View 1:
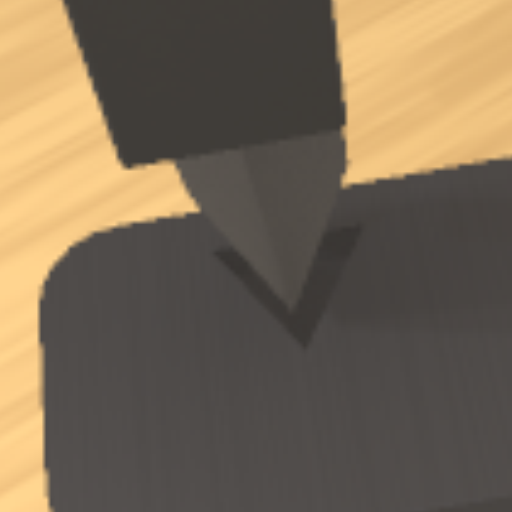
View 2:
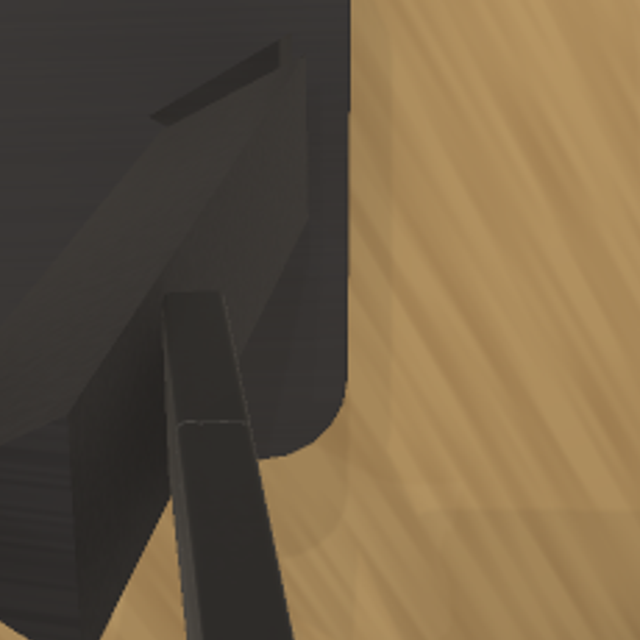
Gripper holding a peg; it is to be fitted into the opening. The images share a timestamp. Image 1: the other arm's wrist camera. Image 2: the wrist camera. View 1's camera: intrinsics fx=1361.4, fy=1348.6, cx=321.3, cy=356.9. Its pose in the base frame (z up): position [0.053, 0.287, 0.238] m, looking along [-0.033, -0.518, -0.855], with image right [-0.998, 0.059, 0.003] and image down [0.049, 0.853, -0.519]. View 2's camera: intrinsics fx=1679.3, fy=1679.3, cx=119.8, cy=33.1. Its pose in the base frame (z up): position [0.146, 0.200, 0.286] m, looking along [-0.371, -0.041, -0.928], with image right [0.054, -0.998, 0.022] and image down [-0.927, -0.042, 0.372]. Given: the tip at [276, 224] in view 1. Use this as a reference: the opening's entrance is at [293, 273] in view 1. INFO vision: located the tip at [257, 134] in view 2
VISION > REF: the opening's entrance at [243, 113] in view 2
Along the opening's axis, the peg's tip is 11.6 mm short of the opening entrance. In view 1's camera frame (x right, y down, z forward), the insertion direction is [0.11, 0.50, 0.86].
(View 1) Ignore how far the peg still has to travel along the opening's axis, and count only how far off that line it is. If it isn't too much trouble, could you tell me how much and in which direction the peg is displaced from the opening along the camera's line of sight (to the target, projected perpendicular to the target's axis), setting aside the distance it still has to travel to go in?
0.8 mm away from the camera
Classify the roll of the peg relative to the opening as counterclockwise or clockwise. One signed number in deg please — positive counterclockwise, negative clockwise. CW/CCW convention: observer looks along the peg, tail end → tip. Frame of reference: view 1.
1
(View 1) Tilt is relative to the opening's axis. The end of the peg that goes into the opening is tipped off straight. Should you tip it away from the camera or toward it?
toward
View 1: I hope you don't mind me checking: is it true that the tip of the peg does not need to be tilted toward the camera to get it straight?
No
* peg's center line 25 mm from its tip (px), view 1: [257, 159]
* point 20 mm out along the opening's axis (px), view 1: [275, 191]
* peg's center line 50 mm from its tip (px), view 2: [158, 287]
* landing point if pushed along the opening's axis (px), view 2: [249, 107]
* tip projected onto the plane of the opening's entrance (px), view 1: [287, 270]
